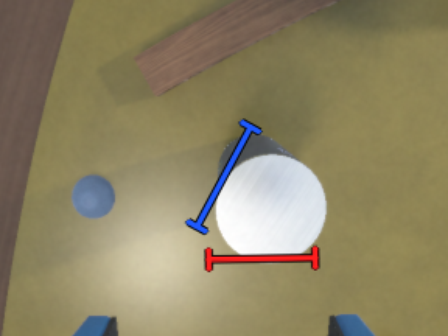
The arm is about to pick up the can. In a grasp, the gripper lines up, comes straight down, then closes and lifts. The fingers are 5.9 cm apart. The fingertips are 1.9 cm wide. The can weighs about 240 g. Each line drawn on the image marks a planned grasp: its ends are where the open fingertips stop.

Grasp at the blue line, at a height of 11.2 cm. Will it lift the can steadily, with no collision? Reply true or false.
false
